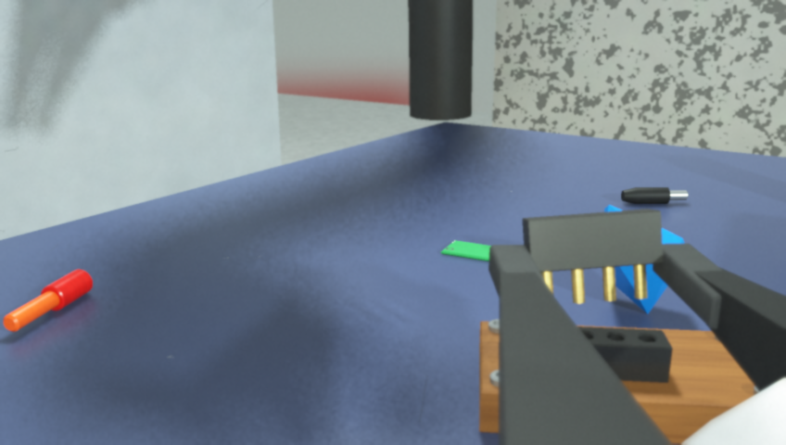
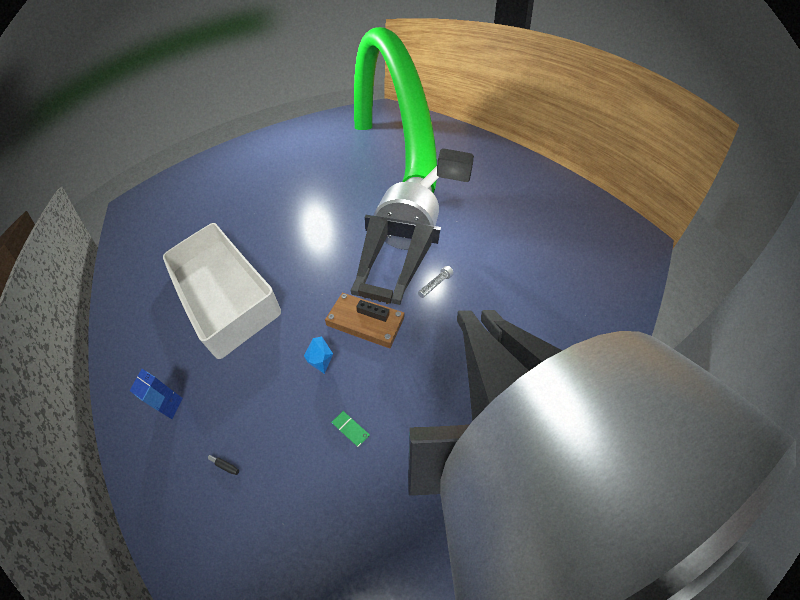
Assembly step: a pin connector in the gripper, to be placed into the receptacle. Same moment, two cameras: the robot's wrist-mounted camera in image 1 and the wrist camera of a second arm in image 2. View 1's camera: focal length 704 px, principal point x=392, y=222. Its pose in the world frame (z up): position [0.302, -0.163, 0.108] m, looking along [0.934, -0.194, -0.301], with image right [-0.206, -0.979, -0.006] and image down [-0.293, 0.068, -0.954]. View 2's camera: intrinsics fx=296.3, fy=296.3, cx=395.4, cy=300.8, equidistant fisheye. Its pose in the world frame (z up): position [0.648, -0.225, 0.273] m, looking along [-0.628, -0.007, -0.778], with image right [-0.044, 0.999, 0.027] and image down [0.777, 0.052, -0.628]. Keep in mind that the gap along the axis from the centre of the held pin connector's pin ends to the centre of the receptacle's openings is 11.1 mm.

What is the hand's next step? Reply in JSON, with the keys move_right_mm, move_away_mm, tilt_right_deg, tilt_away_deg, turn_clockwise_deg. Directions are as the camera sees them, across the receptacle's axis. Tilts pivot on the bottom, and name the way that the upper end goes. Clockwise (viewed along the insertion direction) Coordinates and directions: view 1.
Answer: {"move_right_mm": 2.3, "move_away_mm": 3.5, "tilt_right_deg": 8, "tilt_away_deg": -12, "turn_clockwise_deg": 7}
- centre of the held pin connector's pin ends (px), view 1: x=594, y=301
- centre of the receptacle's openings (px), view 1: x=600, y=335
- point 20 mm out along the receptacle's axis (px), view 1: x=606, y=265
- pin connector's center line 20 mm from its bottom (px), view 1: x=590, y=223
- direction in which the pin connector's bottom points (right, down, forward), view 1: [0.07, 1.00, 0.07]
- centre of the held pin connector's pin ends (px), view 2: x=376, y=299
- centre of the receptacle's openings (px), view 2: x=372, y=307
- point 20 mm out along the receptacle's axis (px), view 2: x=372, y=295
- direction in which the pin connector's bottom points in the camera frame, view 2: [-0.03, 0.42, 0.91]
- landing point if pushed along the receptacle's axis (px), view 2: x=376, y=306
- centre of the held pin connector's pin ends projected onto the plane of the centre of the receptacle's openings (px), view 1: x=591, y=340

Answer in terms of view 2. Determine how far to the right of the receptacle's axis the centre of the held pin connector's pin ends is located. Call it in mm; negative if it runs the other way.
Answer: 3.9

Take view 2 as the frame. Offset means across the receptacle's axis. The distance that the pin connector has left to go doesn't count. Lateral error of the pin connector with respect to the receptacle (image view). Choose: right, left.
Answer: Right
